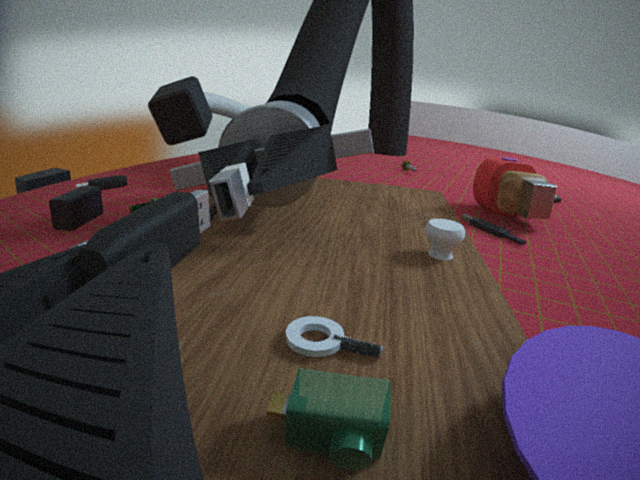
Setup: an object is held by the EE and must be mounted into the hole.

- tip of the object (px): (203, 208)
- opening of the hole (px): (224, 199)
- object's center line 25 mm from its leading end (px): (161, 235)
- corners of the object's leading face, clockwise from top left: (196, 189), (208, 190), (210, 226), (198, 225)
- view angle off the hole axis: 24 degrees
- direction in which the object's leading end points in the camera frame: [0.17, -0.36, 0.92]
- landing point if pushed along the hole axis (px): (214, 196)
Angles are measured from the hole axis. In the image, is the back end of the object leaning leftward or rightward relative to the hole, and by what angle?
Leftward, 8°
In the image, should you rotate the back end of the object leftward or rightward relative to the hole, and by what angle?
Rightward, 8°
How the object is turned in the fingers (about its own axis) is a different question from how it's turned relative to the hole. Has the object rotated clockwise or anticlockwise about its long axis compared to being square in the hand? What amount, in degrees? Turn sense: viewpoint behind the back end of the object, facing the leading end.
clockwise, 4 degrees
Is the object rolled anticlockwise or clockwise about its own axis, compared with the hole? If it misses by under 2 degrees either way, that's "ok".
clockwise
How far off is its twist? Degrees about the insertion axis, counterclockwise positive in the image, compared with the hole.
-13
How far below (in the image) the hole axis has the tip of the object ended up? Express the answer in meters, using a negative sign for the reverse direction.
-0.0012
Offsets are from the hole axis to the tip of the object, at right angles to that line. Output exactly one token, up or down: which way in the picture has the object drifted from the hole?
up
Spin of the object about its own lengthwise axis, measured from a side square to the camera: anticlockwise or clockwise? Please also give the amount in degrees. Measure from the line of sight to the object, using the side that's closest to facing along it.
clockwise, 32 degrees
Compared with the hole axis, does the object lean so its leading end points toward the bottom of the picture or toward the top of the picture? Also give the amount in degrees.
down, 2 degrees
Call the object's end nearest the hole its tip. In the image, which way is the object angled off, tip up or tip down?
Tip down
